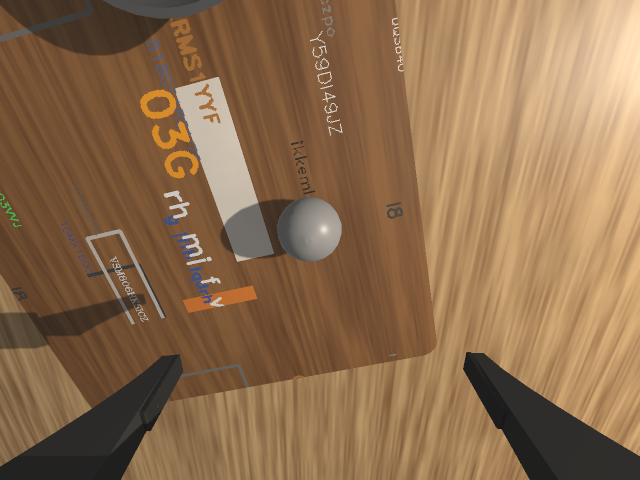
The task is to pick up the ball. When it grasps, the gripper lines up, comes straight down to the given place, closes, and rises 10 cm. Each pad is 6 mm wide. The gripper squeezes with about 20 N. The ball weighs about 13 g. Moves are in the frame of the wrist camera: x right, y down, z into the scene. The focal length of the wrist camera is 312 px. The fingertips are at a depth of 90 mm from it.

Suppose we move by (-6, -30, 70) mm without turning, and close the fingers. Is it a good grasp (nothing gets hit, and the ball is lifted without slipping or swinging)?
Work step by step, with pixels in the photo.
Open fingertips: (231, 250) and (389, 249)
Their height above the table: 30 mm
Way in: clear.
The fingers overlap it by 4 mm from their tips.
They meet a corner or a slope.
That's too steep for friction to hold.
Answer: No
